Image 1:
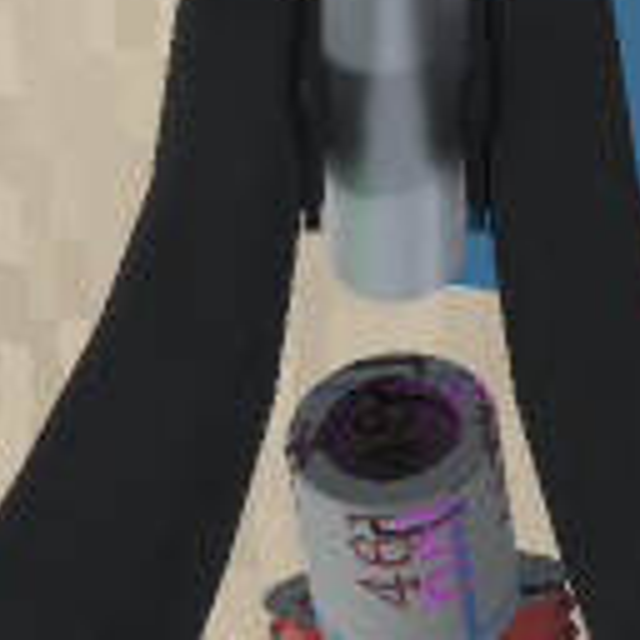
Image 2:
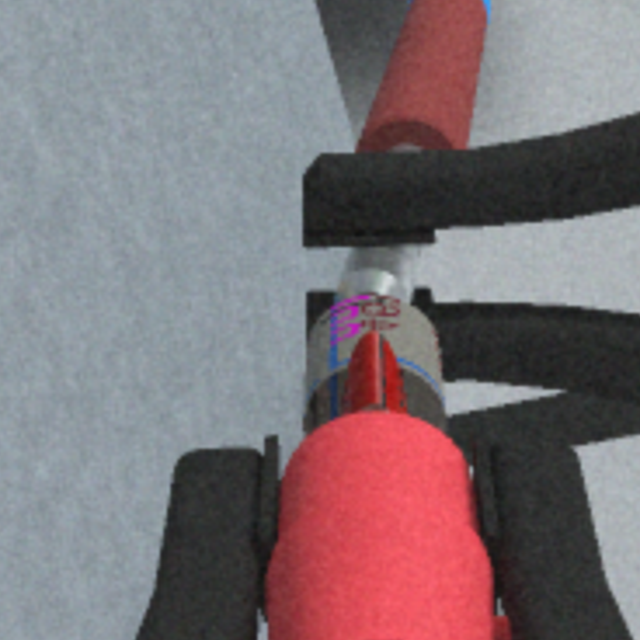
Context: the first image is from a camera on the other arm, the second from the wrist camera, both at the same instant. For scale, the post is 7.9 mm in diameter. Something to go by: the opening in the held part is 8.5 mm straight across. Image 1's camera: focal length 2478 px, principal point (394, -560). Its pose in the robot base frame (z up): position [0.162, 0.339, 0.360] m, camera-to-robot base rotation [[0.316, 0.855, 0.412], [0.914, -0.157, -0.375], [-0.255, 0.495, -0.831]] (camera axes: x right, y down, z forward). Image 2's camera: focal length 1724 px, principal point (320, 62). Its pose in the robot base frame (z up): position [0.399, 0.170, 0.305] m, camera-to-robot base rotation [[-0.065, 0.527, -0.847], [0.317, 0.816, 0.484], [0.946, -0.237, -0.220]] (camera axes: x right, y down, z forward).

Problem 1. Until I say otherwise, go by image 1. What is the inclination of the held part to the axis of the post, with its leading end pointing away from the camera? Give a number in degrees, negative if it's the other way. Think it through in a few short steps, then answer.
Leading end at (390, 427)
10 mm back along its center line: (411, 552)
If it were straight, that would be at (390, 538)
The difference has a component of 15.3 px nearer to the camera
At about 14.2 px/mm, that's 15.3 / 14.2 = 1.1 mm
Its back end leans asin(1.1 / 10) = 6° that way, so its leading end points further from the camera
So: +6
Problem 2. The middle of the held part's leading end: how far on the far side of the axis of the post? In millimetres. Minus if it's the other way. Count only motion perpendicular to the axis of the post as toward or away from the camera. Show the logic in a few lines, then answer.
Image 1: leading end at (390, 427), post at (394, 271)
Image 2: leading end at (372, 352), post at (369, 310)
Let g be the gap along the axis, d the offset away from image 1's camera, and s the offset to the right in image 1
s ≈ -0.3 mm
In image 1 it looks 8.8 mm out along the axis: 0.68 g - 0.73 d = 8.8
In image 2 it looks 1.3 mm across the axis (right is positive): -0.97 d + 0.26 s = 1.3
Solving: g = 11.4 mm, d = -1.4 mm
So: -1.4
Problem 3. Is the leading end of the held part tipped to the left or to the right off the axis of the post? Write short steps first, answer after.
Leading end at (390, 427)
10 mm back along its center line: (411, 552)
If it were straight, that would be at (390, 538)
The difference has a component of 20.4 px to the right
At about 16.32 px/mm, that's 20.4 / 16.32 = 1.2 mm
Its back end leans asin(1.2 / 10) = 7° that way, so its leading end points to the left
So: left
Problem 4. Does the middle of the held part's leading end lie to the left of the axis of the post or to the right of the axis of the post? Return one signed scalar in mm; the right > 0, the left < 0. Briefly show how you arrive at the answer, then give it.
Leading end at (390, 427), post at (394, 271)
Gap along the axis ≈ 11.4 mm
Pushed straight on, it lands at (390, 290)
Its miss has a component of 4.7 px to the left
Scale that way ≈ 17.36 px/mm
Offset = 4.7 / 17.36 = 0.3 mm
So: -0.3
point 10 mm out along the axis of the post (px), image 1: (394, 391)
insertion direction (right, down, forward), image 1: [0.00, -0.88, -0.48]
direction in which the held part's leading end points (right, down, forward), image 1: [-0.13, -0.92, -0.38]
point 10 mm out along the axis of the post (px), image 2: (359, 349)
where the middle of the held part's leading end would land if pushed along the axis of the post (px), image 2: (383, 308)
